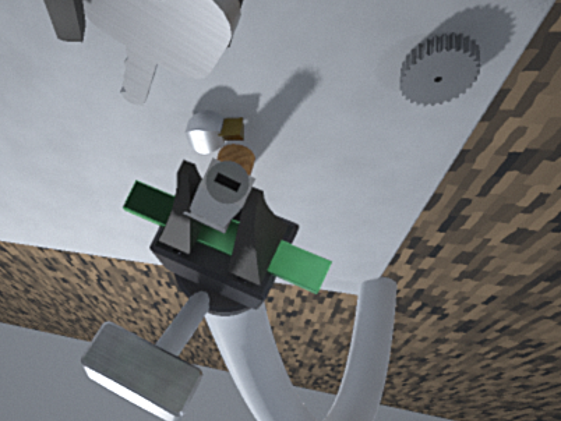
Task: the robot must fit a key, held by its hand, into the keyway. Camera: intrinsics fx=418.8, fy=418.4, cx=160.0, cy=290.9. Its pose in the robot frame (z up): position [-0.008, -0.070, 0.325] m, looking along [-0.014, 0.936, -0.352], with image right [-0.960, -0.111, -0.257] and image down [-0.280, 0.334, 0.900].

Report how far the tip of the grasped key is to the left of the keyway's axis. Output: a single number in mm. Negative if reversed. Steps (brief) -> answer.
Tip at (132, 98), keyway at (227, 182)
Gap along the axis ≈ 13.6 mm
Pushed straight in, it lands at (134, 120)
Its miss has a component of 103.6 px left
Scale that way ≈ 3.28 px/mm
Offset = 103.6 / 3.28 = 31.6 mm
Answer: 31.6
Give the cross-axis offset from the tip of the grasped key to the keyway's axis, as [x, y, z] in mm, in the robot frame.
[-32.5, 3.2, 9.6]
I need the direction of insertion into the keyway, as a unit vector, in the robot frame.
[0.00, 0.95, -0.31]
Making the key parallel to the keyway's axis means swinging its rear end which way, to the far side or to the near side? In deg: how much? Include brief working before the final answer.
Tip at (132, 98)
30 mm back along its center line: (143, 48)
If it were straight, that would be at (126, 24)
The difference has a component of 18.2 px to the near side
At about 4.85 px/mm, that's 18.2 / 4.85 = 3.8 mm
Its rear end leans asin(3.8 / 30) = 7° that way, so its tip points to the far side
Answer: far side, 7 degrees
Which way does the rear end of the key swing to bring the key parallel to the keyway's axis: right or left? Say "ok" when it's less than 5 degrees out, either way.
left
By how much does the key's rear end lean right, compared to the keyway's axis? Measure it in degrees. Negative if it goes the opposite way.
8
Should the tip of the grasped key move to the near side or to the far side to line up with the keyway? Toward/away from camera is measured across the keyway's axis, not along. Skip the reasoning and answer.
near side
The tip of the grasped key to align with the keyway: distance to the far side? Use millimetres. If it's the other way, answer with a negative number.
-12.8
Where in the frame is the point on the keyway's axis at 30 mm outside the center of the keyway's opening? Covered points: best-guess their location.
(251, 144)
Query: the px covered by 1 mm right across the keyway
3.3
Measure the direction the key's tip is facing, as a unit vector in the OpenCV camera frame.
[-0.14, -0.12, 0.98]
